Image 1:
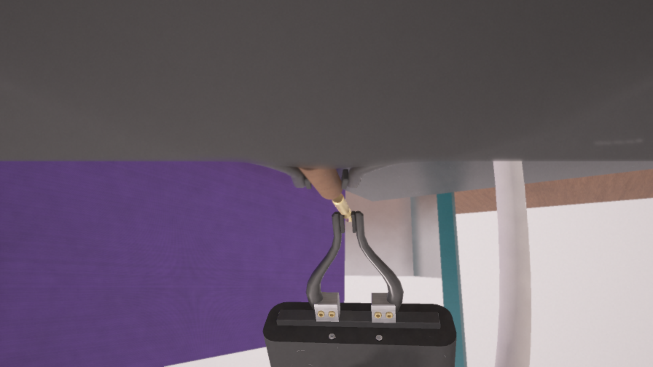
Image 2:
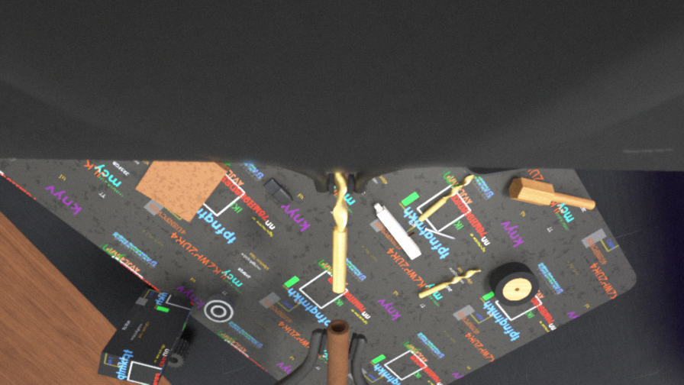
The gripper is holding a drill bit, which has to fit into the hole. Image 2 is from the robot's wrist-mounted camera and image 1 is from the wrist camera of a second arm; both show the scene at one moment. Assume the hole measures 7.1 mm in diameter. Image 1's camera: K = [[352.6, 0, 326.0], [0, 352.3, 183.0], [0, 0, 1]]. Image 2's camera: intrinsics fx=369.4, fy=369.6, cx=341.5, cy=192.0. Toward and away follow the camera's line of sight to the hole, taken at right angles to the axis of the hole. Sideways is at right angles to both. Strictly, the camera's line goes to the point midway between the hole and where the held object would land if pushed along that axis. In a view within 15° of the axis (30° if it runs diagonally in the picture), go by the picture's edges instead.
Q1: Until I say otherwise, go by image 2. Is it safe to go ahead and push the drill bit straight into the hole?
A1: Yes. It's lined up and straight, so slide it straight in.
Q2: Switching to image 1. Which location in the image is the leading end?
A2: [337, 198]
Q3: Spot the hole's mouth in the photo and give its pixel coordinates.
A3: [330, 187]
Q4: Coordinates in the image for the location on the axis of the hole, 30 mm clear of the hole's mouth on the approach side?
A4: [338, 200]
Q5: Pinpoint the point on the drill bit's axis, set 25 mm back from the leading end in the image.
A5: [342, 207]
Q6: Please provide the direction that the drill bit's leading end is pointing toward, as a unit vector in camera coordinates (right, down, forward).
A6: [-0.15, -0.25, -0.96]
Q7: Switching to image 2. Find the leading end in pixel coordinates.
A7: [338, 289]
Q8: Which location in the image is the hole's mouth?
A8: [338, 326]
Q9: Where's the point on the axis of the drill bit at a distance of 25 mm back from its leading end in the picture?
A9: [339, 244]
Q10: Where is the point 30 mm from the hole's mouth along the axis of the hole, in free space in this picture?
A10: [339, 277]
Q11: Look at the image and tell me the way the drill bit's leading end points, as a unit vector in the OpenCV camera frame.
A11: [-0.02, 0.91, 0.41]
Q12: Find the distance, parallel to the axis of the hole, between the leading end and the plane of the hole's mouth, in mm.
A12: 23 mm
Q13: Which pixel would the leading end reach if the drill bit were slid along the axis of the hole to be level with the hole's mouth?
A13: [338, 326]
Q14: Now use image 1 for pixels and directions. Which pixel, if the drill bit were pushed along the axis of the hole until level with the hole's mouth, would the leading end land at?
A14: [330, 187]
